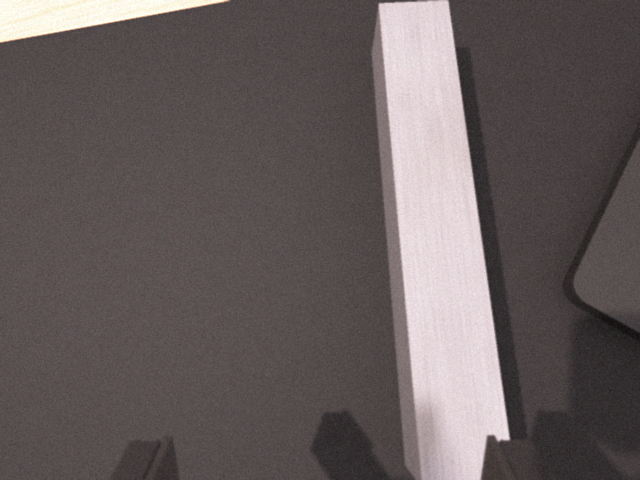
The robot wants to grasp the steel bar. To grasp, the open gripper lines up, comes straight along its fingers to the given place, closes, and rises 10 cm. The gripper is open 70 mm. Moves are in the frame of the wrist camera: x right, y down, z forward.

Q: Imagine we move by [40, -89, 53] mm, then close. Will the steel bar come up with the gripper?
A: No

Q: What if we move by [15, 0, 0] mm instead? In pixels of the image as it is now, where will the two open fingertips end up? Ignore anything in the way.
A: [241, 463] and [546, 462]

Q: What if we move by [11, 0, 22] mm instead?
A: [242, 423] and [492, 422]
